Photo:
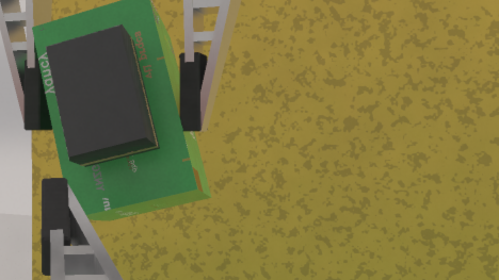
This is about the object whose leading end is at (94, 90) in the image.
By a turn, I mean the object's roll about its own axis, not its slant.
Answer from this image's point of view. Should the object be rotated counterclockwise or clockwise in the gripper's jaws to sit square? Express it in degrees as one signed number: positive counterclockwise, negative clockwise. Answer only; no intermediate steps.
-16.0
